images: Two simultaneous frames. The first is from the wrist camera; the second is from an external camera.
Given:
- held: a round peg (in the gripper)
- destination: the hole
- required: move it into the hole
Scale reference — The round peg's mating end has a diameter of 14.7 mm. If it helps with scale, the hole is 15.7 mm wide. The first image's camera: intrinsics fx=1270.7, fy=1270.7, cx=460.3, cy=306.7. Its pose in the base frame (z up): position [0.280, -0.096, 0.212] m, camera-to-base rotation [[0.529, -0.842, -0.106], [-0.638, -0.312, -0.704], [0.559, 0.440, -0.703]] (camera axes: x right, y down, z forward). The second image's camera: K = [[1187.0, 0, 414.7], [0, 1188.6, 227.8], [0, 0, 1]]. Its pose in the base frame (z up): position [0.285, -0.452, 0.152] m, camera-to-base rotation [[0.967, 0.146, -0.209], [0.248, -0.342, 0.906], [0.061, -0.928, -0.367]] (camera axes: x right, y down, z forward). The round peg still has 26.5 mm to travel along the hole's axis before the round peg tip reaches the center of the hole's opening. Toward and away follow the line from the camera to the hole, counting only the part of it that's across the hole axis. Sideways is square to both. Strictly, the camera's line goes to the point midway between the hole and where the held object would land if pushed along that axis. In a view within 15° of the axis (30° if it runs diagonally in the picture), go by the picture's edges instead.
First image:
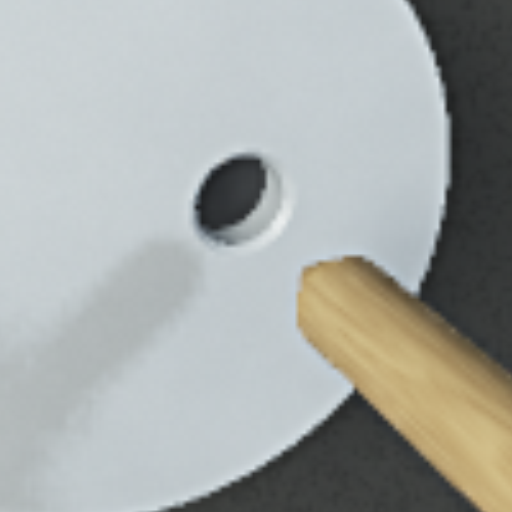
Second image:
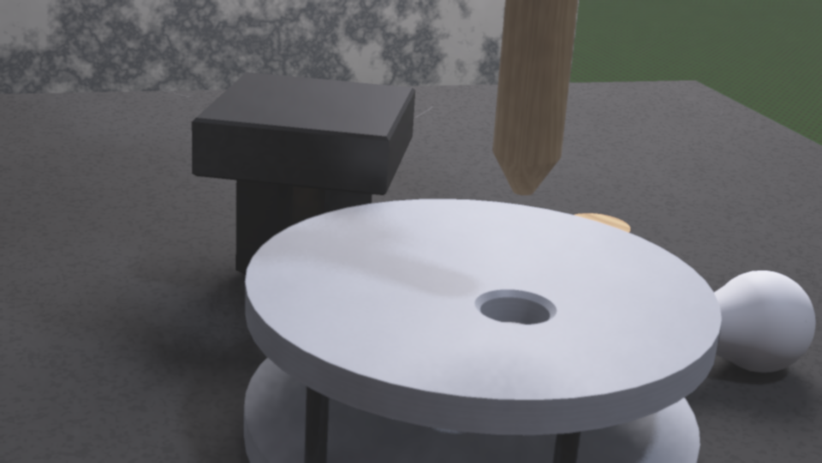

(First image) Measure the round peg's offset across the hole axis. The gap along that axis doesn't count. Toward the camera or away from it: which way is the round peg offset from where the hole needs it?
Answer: Toward
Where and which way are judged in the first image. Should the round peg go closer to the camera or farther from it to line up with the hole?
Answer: Farther
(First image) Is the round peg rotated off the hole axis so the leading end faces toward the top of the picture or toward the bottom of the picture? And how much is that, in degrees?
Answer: 0°
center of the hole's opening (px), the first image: (244, 204)
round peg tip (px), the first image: (312, 276)
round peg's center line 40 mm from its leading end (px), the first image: (464, 412)
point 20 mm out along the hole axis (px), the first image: (302, 255)
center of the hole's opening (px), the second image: (515, 306)
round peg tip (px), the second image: (523, 192)
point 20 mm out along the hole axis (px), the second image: (524, 222)
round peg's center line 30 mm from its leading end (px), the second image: (536, 55)
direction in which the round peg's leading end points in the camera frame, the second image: [-0.06, 0.93, 0.37]
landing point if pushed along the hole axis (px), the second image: (511, 303)
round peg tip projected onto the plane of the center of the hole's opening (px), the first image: (234, 207)
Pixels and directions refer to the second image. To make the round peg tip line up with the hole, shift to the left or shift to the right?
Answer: right
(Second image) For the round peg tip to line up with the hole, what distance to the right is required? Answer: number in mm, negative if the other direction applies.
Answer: 0.9
